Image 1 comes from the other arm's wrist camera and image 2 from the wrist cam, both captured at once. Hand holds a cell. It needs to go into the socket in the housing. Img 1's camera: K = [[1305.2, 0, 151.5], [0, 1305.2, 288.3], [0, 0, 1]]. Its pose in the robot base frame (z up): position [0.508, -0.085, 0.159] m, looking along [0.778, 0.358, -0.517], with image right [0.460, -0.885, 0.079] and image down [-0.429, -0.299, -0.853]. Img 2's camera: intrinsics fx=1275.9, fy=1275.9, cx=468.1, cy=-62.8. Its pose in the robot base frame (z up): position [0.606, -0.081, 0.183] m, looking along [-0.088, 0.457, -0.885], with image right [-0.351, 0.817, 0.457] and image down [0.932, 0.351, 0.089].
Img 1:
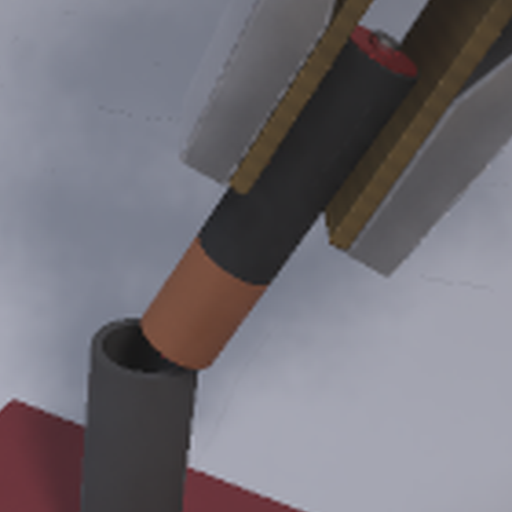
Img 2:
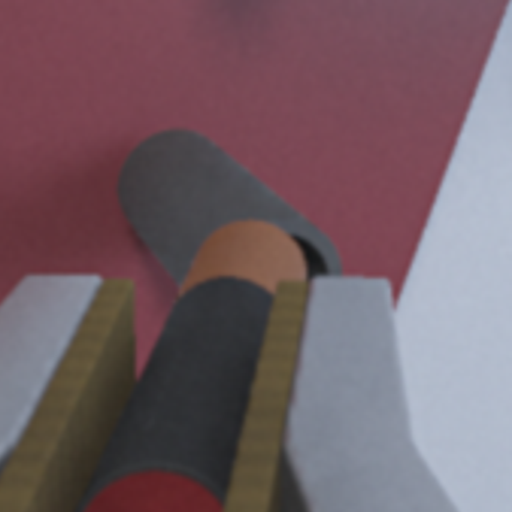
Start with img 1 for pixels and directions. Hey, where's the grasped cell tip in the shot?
[176, 341]
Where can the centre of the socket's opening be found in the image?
[145, 347]
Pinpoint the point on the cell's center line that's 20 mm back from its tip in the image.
[262, 218]
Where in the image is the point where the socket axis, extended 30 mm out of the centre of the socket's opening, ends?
[165, 131]
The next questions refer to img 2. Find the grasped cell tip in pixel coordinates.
[250, 272]
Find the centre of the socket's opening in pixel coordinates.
[276, 288]
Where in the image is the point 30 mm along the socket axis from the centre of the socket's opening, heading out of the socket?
[401, 417]
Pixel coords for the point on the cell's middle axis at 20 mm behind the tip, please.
[217, 367]
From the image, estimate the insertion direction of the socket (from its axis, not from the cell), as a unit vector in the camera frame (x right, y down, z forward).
[-0.46, -0.09, 0.88]
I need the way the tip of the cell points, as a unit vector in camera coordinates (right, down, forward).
[-0.04, -0.11, 0.99]
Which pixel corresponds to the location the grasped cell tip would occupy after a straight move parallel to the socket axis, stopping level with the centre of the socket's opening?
[238, 260]
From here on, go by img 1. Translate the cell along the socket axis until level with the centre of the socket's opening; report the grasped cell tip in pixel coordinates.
[173, 366]
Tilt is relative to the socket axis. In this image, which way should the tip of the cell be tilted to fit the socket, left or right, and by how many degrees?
Right, 25 degrees
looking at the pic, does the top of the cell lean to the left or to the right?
right
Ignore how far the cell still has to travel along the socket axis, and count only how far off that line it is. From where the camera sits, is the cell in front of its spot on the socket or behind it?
in front
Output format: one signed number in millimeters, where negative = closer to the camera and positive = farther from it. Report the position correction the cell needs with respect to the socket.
3.6
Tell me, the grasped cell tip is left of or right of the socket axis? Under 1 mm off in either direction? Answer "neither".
Right
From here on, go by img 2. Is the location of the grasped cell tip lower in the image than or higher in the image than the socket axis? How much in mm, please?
3.5 mm higher
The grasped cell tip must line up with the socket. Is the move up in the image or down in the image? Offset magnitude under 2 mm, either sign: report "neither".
Down
